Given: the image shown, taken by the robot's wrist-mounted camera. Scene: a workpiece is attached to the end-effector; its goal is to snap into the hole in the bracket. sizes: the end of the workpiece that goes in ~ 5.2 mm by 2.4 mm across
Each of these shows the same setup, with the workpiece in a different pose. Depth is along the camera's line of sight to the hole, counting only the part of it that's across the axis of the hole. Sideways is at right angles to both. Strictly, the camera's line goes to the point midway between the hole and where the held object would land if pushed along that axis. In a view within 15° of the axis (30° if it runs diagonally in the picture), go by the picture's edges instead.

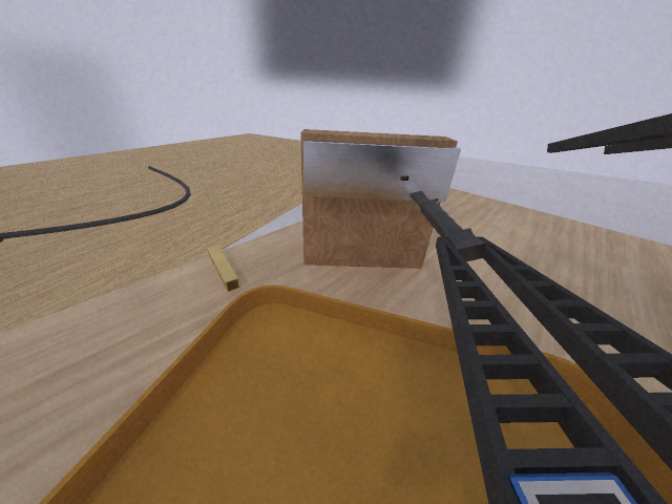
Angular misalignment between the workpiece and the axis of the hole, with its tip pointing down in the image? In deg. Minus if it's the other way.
-4
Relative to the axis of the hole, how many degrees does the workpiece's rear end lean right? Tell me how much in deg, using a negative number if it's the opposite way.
6
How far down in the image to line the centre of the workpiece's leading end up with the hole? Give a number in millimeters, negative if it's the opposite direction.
-1.4
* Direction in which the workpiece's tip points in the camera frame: [-0.11, -0.57, 0.81]

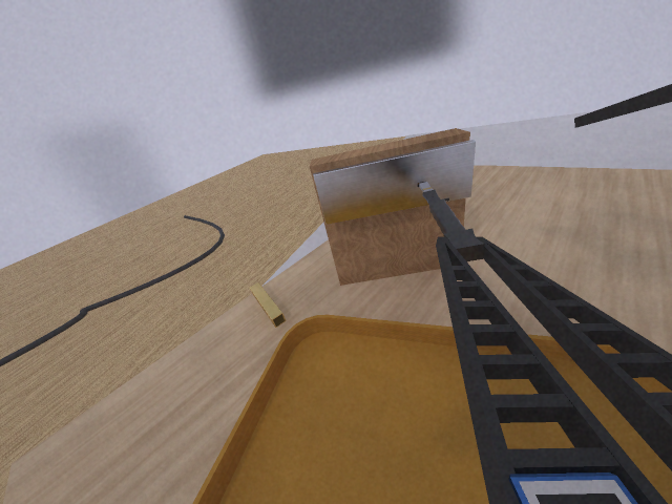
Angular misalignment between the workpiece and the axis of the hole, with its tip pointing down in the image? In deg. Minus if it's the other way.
-5
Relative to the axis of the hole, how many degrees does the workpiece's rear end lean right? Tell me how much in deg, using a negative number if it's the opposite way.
-3
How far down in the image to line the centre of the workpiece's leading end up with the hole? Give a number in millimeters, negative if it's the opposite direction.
1.1
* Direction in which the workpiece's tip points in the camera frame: [0.03, -0.58, 0.81]

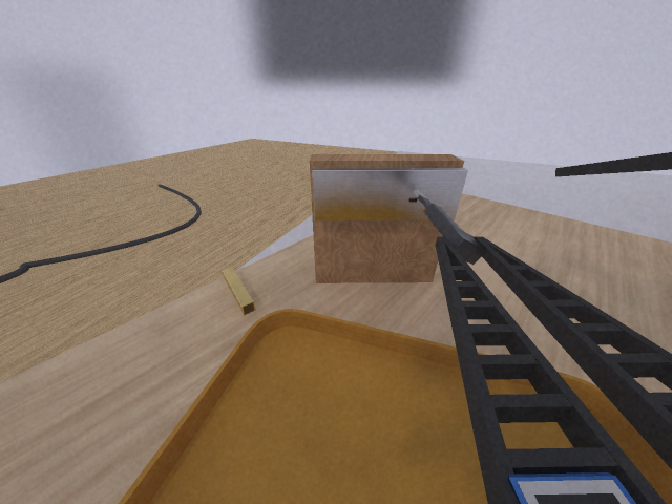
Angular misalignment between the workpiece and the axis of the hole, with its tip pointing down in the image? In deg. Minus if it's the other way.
0
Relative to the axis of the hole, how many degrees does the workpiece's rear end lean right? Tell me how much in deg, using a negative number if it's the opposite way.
0
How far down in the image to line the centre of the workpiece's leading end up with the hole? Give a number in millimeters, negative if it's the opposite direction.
7.5
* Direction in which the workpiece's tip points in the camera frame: [-0.01, -0.51, 0.86]

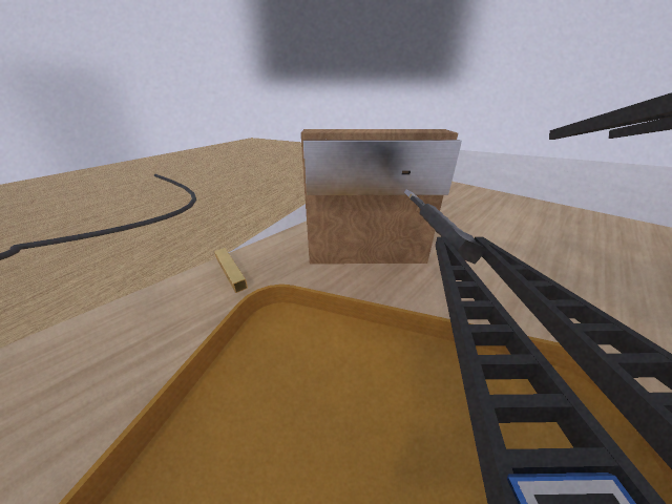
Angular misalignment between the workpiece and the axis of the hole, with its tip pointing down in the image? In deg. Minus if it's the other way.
0
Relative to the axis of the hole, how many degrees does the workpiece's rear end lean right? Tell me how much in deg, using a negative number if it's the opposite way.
5
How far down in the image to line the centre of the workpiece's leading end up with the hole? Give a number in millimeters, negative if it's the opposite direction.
-9.6
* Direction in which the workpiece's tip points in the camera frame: [-0.11, -0.51, 0.86]

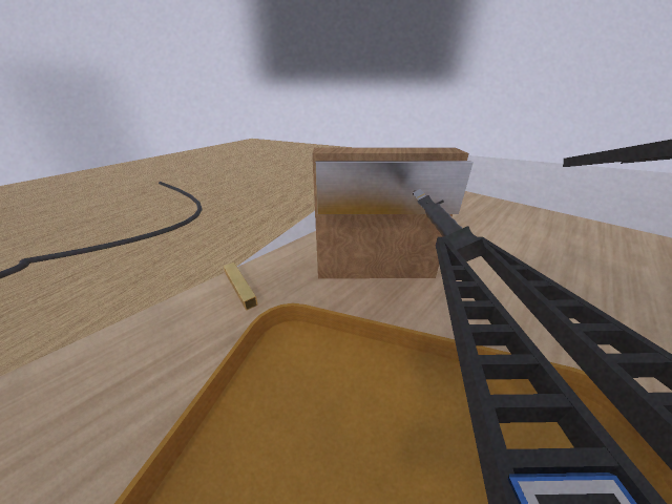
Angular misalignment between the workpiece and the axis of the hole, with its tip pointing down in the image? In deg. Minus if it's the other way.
0
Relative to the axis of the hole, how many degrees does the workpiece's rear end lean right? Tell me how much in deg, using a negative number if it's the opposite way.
0
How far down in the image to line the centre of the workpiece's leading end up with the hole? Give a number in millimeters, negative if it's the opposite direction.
2.6
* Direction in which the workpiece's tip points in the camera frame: [-0.01, -0.51, 0.86]

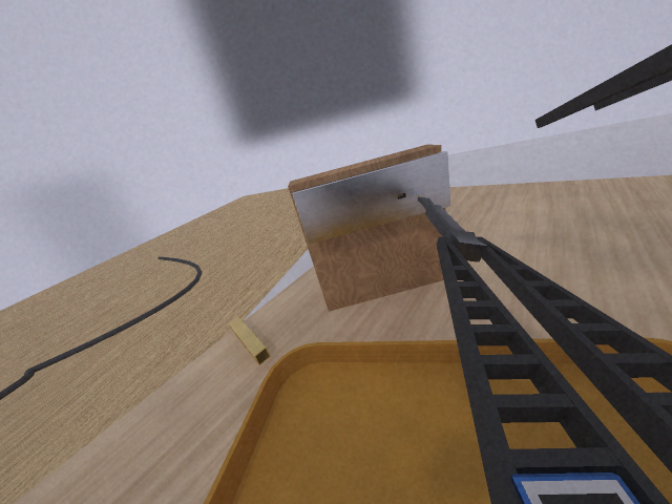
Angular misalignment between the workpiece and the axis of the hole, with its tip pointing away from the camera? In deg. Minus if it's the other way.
1
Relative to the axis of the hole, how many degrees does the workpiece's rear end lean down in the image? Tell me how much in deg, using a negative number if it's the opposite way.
10
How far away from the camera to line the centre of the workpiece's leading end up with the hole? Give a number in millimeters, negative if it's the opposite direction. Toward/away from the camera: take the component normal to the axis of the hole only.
-7.8
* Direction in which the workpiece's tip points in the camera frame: [-0.01, -0.51, 0.86]

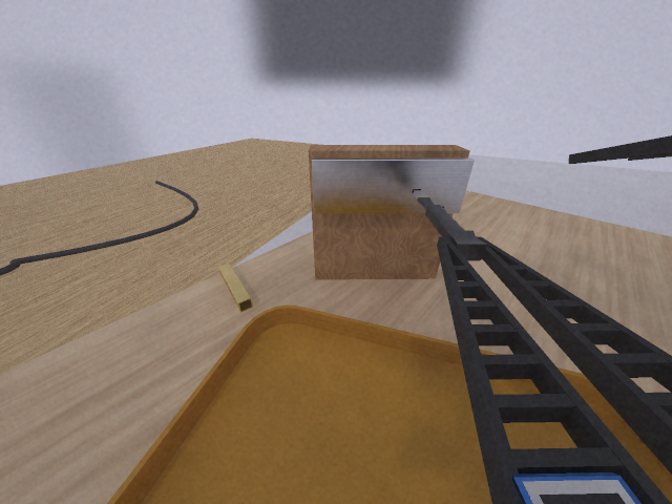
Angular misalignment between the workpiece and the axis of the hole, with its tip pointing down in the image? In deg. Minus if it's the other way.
0
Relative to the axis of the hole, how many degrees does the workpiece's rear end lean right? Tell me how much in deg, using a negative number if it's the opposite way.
0
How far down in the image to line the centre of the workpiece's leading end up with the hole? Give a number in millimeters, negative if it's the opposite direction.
0.0
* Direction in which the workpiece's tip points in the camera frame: [-0.01, -0.51, 0.86]

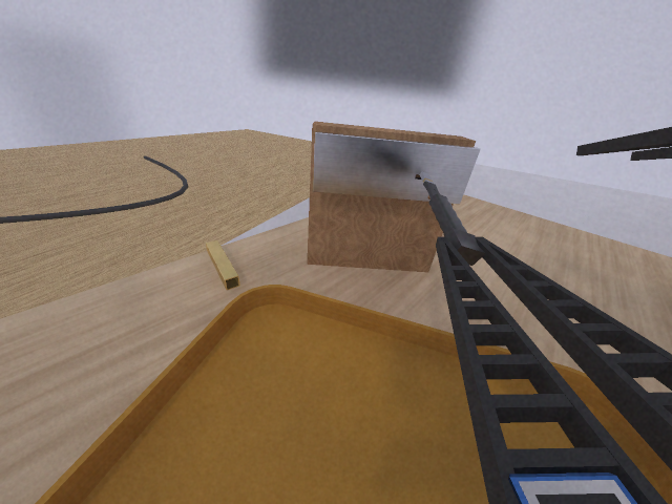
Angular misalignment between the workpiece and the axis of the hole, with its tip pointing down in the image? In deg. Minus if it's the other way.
-11
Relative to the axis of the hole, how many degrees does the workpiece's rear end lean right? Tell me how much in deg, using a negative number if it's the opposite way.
-2
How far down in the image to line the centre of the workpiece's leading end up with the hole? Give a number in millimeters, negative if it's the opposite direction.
3.2
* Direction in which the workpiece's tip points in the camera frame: [0.02, -0.67, 0.74]
